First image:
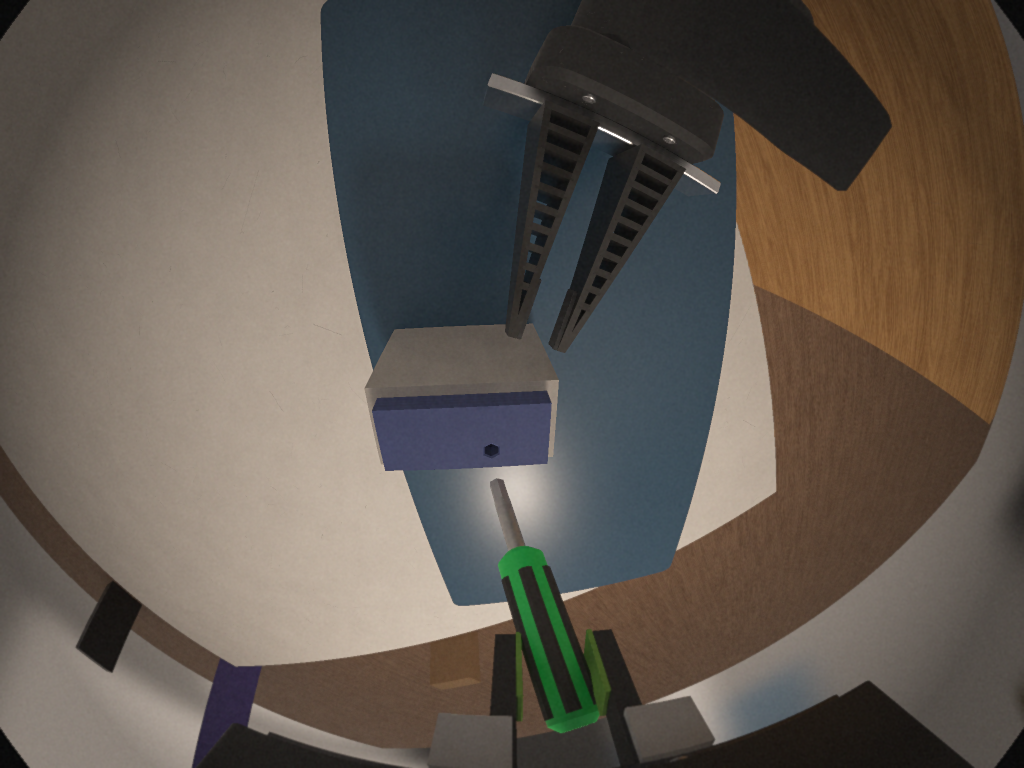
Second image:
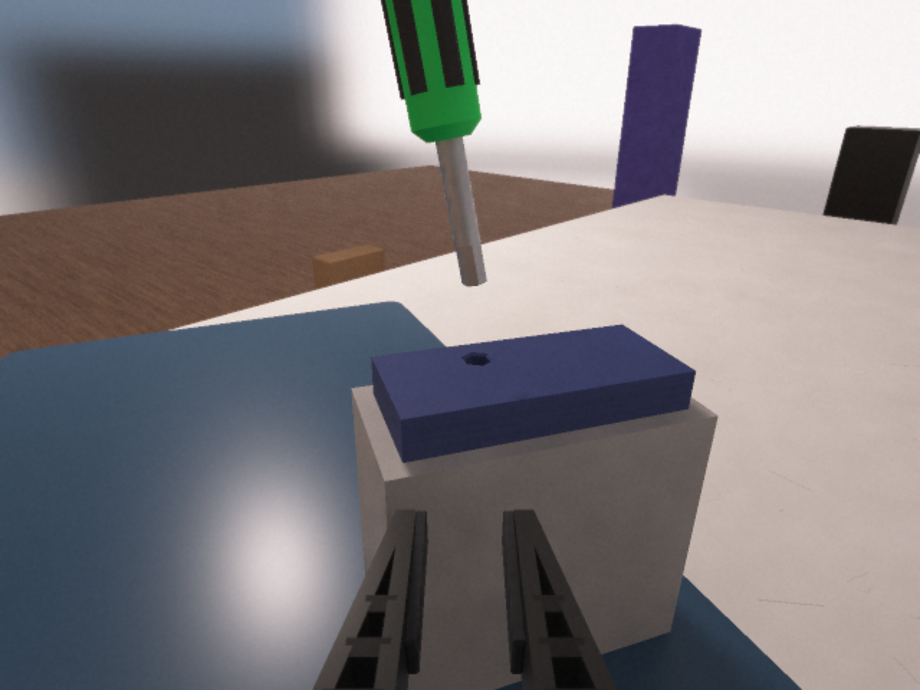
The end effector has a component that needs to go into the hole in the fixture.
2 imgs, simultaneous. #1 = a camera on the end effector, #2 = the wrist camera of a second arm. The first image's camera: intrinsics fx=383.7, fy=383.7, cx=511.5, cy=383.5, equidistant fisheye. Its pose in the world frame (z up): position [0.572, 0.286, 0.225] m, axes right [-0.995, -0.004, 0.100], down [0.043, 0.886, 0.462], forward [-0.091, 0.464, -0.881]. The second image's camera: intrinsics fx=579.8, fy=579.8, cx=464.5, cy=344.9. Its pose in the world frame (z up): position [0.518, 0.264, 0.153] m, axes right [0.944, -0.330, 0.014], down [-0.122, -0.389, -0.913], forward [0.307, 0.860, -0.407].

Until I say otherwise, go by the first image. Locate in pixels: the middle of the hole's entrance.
[491, 450]
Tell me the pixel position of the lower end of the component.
[496, 482]
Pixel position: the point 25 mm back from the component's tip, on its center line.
[512, 532]
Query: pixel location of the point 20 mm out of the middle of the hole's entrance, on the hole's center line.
[494, 480]
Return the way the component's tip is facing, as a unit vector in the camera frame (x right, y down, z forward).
[-0.25, -0.56, 0.79]
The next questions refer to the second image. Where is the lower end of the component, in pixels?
[474, 283]
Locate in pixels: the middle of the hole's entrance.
[477, 358]
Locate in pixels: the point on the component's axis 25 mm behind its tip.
[456, 180]
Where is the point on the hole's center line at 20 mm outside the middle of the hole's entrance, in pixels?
[479, 285]
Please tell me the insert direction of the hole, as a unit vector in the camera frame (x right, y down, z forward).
[-0.01, 0.91, 0.41]
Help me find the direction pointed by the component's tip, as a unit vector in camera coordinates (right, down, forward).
[0.18, 0.93, 0.33]
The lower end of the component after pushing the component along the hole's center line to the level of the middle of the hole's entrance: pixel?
[473, 357]
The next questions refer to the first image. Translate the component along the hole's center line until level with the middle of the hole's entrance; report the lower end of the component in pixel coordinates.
[493, 452]
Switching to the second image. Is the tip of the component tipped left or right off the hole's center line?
Right
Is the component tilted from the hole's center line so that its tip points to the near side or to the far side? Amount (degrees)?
4° to the near side
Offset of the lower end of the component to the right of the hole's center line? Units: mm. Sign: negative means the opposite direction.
-1.1
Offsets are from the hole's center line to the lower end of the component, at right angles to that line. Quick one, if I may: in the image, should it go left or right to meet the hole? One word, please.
right
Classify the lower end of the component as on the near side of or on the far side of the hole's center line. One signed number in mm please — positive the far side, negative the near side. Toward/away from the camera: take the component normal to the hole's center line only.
0.5
